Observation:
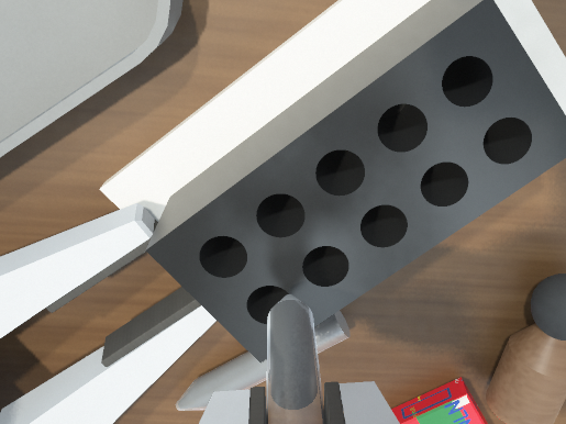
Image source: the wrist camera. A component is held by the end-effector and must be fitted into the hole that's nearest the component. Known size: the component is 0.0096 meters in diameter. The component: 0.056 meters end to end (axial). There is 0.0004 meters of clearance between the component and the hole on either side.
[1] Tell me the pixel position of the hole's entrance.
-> (269,305)

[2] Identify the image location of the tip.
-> (289,299)

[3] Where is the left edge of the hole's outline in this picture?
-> (246,304)

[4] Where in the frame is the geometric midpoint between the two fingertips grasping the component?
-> (295,411)

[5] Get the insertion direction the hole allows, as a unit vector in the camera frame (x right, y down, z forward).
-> [-0.07, -0.37, 0.92]

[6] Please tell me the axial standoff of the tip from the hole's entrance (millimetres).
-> 2.1 mm

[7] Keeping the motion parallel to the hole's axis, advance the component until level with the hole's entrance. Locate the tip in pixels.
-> (289,293)

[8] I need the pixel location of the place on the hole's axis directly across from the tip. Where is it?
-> (269,310)

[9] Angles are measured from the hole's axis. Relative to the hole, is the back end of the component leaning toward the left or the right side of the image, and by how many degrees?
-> Toward the right side, 2 degrees

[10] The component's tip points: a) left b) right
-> a

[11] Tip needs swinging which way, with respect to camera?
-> Toward the camera.

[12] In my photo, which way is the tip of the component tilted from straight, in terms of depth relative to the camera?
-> Away from the camera

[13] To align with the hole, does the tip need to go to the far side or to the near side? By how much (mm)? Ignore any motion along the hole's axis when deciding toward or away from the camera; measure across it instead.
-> far side, 3.1 mm

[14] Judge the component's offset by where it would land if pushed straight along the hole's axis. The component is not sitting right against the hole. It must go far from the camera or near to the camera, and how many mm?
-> Far from the camera, by 3.1 mm.
